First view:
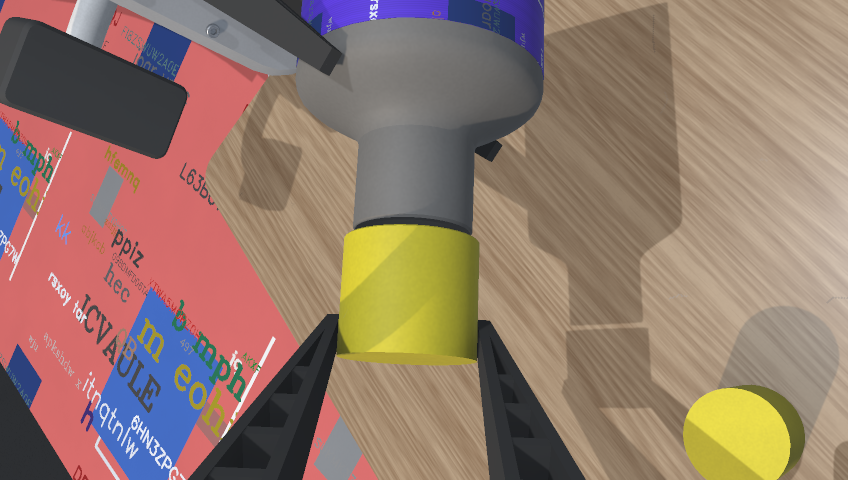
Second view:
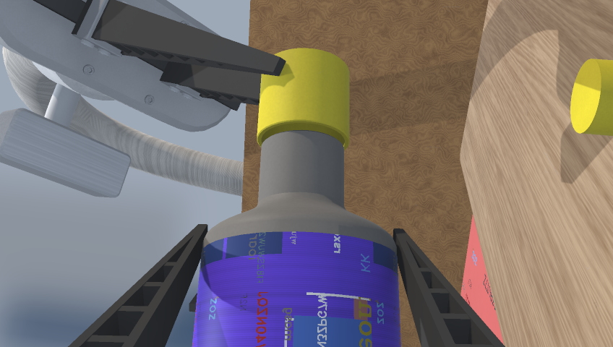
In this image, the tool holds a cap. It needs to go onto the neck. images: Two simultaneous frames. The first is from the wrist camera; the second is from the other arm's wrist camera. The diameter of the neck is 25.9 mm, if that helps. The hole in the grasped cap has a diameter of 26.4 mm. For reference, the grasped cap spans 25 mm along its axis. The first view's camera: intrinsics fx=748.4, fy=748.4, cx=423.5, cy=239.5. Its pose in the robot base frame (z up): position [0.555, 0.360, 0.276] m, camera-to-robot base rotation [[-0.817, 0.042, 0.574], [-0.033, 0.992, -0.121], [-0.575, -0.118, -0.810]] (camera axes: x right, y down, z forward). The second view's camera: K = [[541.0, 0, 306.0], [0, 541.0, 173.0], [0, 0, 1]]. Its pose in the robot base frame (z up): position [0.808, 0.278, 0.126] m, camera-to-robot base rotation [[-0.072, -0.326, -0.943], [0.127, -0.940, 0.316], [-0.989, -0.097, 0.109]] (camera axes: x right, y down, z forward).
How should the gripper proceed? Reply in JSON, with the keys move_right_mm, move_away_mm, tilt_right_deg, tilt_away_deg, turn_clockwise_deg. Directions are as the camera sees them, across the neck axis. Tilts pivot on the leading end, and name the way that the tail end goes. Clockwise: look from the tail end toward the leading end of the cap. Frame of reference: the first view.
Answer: {"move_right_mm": 0.0, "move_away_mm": -0.1, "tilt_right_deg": 0, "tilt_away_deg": 0, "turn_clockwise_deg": 0}
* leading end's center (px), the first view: (412, 241)
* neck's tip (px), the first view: (412, 232)
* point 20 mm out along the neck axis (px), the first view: (408, 324)
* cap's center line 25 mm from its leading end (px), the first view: (406, 358)
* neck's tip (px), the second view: (302, 148)
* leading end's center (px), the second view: (303, 142)
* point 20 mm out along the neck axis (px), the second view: (304, 92)
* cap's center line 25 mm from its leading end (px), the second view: (305, 74)
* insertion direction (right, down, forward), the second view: [-0.02, 0.92, -0.38]
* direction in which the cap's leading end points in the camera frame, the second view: [-0.03, 0.92, -0.38]
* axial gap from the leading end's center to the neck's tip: 1.9 mm
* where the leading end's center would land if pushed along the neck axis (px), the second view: (302, 147)
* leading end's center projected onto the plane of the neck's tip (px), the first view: (412, 232)
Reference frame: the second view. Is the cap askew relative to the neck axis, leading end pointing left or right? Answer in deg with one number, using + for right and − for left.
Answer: 0
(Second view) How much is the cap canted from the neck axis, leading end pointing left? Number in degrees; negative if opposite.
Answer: 0
